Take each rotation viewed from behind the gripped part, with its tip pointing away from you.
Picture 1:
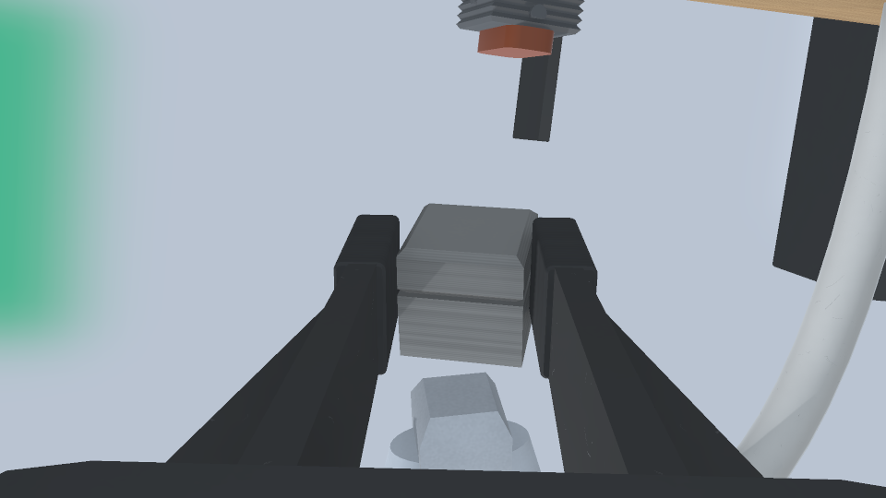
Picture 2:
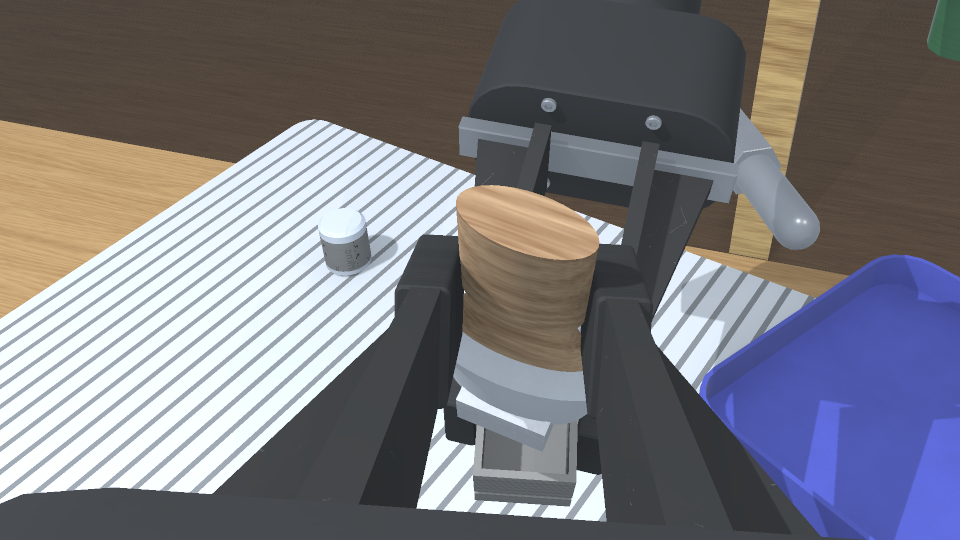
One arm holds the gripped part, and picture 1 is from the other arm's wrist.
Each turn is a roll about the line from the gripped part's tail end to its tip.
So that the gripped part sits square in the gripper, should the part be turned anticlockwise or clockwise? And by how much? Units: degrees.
anticlockwise, 19°

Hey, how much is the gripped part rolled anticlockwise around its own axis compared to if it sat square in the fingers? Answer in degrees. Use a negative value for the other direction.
-19

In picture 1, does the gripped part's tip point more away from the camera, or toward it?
toward
